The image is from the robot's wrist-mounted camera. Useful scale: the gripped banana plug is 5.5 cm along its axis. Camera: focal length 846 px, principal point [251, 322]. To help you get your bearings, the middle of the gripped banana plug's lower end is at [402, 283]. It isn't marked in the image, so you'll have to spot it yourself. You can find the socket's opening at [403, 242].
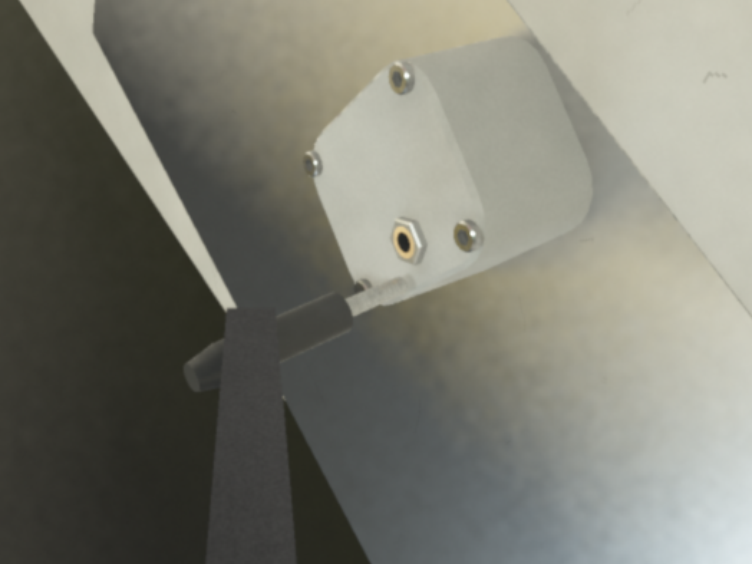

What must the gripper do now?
Tilt the gripped banana plug's tail end 4 degrees toward the top of the picture and 4 degrees further from the camera, pivoting on its tip. Move the gripped banana plug 9 mm toward the top of the picture and 3 mm nearer to the camera. Then guide it straight in.
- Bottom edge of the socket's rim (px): [407, 252]
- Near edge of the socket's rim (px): [409, 240]
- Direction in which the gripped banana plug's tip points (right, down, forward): [0.83, -0.35, 0.44]
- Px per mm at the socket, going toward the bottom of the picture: 4.6
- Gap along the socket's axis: 2 mm
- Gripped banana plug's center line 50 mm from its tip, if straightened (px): [200, 355]
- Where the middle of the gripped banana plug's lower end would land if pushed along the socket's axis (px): [408, 281]
